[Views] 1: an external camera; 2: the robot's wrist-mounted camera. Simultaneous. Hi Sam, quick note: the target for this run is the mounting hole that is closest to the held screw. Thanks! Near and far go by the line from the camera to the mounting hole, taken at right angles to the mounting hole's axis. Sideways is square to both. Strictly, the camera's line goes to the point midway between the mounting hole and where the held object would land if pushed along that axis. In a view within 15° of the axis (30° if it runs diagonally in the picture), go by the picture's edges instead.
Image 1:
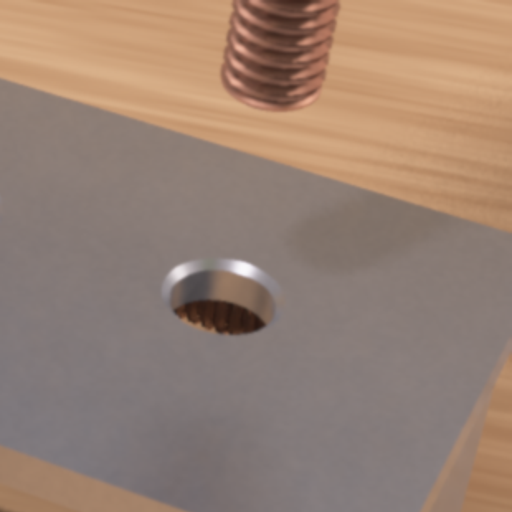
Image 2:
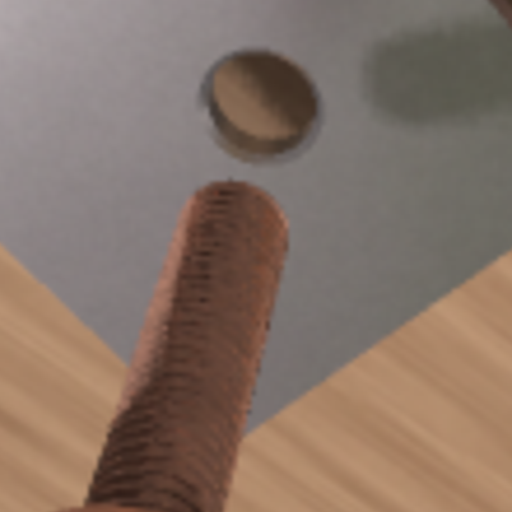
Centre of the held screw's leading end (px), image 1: x=270, y=85
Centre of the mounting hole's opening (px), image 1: x=223, y=296
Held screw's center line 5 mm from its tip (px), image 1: x=279, y=41
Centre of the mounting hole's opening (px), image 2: x=260, y=108
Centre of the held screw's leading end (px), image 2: x=235, y=227
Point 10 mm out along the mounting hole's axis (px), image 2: x=246, y=152
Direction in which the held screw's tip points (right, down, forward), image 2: [0.00, -0.61, 0.79]
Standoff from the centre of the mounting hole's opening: 25.4 mm
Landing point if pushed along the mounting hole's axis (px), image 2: x=273, y=108
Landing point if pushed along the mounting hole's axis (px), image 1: x=233, y=293
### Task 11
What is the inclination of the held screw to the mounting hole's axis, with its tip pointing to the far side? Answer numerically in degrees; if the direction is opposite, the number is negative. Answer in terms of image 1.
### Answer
0
